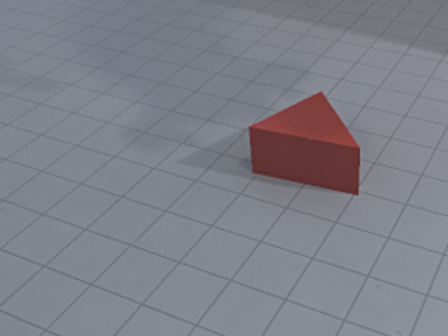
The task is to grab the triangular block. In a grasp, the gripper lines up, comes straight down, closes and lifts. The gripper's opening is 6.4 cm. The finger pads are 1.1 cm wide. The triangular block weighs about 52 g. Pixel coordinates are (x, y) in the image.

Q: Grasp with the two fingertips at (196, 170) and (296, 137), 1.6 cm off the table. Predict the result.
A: A finger hits the triangular block on the way in.
